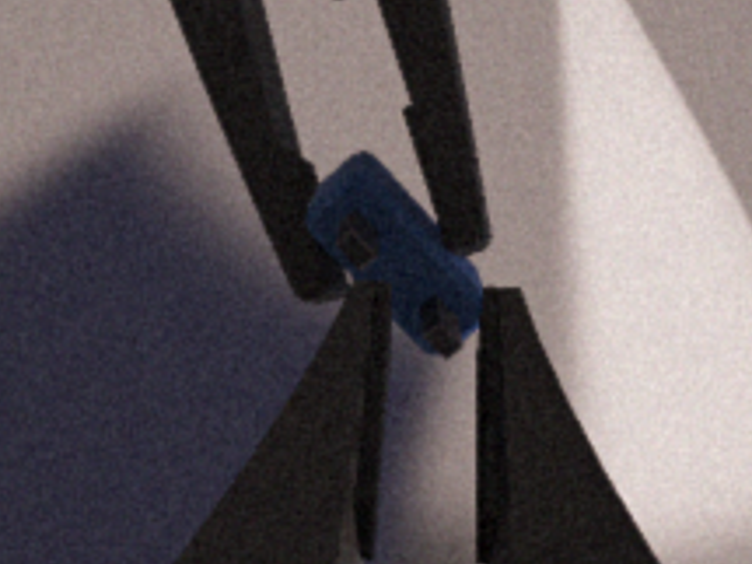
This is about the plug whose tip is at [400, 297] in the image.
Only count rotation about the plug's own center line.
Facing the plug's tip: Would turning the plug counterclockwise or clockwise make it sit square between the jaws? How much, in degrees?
clockwise, 21 degrees

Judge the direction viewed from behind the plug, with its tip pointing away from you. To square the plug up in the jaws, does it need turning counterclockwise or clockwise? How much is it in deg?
counterclockwise, 21 degrees

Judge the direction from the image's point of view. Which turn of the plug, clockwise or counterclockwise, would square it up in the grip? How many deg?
clockwise, 21 degrees

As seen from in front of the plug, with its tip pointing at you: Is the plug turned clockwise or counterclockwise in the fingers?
counterclockwise
